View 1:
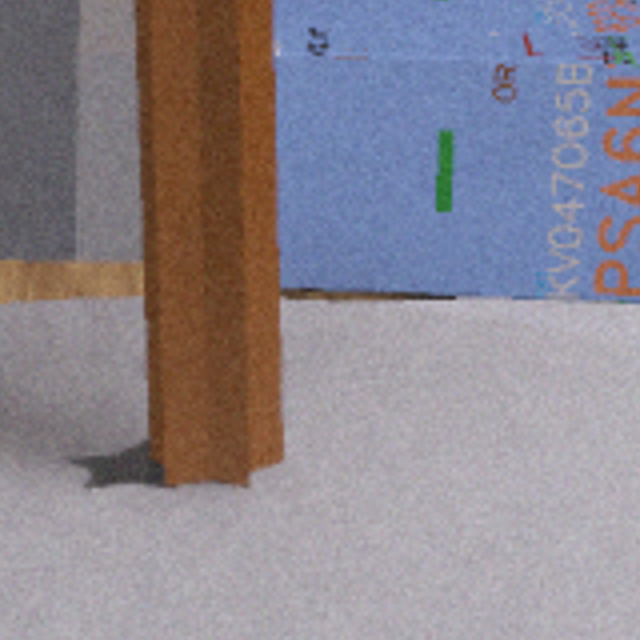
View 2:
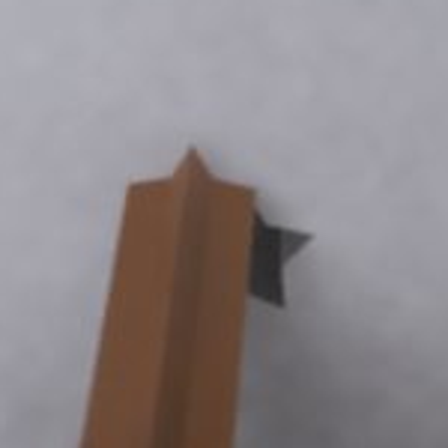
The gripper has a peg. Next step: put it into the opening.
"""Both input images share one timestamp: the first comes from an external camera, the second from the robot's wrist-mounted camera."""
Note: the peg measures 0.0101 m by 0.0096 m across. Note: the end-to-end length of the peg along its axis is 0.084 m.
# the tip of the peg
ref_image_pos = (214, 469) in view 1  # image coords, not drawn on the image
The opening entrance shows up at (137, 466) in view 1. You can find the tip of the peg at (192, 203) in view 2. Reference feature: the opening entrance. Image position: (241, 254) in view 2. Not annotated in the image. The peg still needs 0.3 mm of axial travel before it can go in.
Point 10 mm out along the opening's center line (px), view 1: (129, 342)
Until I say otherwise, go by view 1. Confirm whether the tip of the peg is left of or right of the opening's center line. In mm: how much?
Right, 5.7 mm
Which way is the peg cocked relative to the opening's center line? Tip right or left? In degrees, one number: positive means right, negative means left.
-2
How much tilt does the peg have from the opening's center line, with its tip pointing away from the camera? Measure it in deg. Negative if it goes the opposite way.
-1
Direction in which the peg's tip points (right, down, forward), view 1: [0.06, 0.97, 0.25]
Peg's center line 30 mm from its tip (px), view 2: (163, 416)
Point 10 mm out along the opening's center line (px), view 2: (239, 320)
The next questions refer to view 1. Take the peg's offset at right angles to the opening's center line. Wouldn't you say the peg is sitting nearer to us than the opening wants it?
Yes
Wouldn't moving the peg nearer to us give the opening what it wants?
No
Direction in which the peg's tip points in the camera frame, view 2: [0.03, -0.59, 0.80]
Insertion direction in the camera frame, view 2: [-0.01, -0.59, 0.80]
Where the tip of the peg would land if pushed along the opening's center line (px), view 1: (214, 473)
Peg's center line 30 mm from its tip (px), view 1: (203, 80)
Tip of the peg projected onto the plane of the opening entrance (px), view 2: (192, 201)
